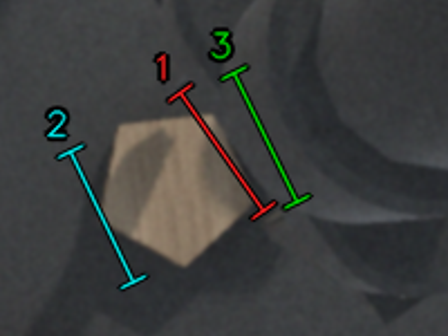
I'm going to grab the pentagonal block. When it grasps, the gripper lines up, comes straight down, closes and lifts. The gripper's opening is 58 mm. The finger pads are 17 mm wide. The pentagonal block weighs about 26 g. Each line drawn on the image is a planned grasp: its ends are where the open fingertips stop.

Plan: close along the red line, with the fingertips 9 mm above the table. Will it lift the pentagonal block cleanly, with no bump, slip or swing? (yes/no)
yes
